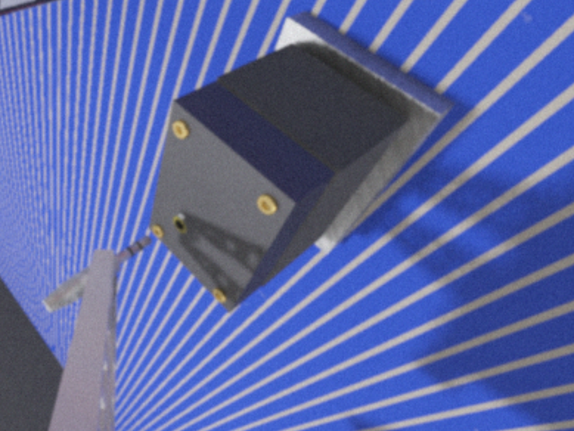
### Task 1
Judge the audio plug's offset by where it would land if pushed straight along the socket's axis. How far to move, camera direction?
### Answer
3 mm toward the camera.

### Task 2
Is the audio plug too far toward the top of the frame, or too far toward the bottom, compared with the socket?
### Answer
Too far toward the top
